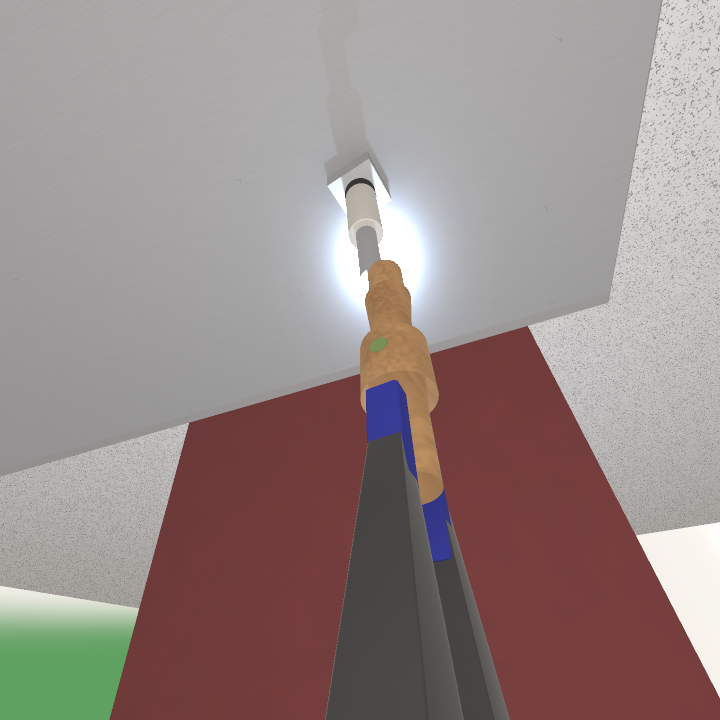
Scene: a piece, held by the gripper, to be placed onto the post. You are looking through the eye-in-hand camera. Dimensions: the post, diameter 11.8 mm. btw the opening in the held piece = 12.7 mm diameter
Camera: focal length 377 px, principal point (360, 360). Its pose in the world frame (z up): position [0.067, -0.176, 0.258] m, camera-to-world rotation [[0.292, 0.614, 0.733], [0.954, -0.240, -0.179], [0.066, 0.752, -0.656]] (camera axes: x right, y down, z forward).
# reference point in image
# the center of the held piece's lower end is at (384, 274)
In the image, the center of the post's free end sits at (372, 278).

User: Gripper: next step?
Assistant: Tilt the piece's rear end 9° farther from the camera, pivoting on its leading end. Shift the piece 6 mm left and 2 mm farther from the camera. Then guide it straight on.

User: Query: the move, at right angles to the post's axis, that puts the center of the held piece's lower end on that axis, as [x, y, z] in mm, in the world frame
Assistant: [1.0, -6.6, 0.0]

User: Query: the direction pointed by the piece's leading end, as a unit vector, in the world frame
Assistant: [0.15, 0.01, -0.99]
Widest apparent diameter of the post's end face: 24 px
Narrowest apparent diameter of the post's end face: 19 px
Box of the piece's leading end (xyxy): [368, 259, 401, 289]
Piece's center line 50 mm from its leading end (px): (392, 336)
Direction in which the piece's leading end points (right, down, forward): [-0.01, -0.65, 0.76]
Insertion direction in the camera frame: [-0.07, -0.75, 0.66]
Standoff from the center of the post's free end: 1 mm
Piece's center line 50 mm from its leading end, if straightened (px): (398, 349)
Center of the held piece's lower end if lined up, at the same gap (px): (372, 279)
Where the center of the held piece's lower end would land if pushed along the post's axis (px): (384, 272)
